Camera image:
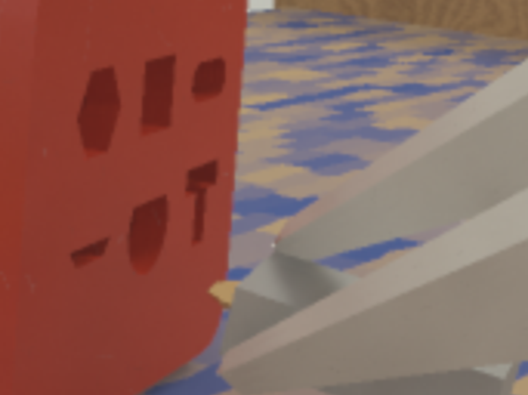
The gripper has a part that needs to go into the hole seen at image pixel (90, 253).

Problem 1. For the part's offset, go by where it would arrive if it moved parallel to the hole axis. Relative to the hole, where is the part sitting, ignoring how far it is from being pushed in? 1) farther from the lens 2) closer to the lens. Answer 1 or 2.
1

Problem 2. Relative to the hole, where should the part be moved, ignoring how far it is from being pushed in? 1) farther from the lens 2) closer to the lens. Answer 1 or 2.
2

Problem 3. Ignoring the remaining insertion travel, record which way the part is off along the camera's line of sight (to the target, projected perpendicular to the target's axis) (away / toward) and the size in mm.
Away, 15.9 mm

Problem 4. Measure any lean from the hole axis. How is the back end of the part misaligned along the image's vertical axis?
Tilted down

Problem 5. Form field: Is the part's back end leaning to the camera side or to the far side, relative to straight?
The back end leans 7° to the far side.

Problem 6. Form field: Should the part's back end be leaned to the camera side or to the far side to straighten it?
The back end should be leaned 7° to the camera side.

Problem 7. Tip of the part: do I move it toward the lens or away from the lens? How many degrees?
Away from the lens, 7°

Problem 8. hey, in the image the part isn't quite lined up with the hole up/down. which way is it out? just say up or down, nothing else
down

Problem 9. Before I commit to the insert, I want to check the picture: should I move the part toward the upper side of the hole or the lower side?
Move it toward the upper side in the picture.

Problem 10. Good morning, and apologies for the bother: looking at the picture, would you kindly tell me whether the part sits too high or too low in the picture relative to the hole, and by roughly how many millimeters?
Too low, by 2.2 mm
